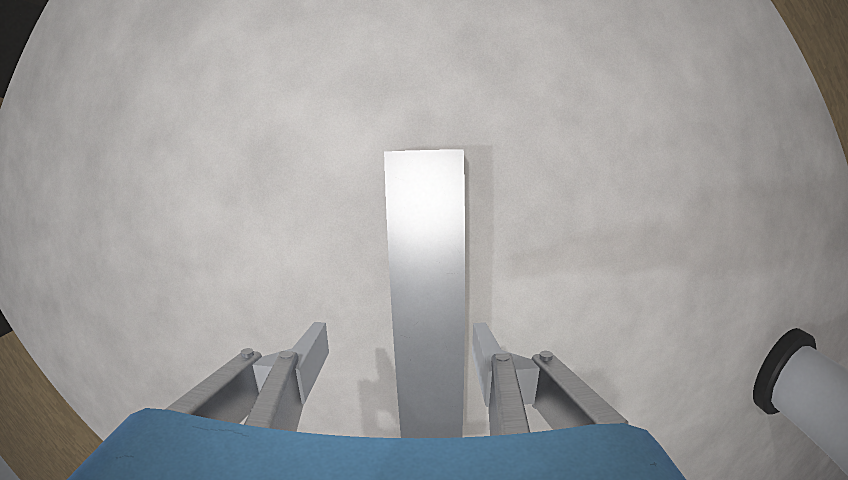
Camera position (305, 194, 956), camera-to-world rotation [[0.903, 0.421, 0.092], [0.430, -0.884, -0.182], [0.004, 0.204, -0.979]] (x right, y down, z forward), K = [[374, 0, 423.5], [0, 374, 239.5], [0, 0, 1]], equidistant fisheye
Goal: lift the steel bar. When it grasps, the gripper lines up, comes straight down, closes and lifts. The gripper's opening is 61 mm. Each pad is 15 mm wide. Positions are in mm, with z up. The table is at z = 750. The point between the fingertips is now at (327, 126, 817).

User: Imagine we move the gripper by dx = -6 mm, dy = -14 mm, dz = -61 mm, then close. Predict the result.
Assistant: A finger hits the steel bar on the way in.

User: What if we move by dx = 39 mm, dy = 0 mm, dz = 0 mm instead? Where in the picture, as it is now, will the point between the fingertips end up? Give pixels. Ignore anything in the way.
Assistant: (481, 372)

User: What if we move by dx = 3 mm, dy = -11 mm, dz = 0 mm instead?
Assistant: (394, 363)

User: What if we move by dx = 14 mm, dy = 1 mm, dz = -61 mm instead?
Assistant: (429, 298)

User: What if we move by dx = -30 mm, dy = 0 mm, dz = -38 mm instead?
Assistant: (349, 281)

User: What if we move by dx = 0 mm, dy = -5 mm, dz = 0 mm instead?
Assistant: (394, 349)

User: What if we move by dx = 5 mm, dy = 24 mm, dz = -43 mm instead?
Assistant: (433, 266)

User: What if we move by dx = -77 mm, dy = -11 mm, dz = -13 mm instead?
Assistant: (240, 274)

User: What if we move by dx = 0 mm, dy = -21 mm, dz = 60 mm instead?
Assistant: (361, 477)
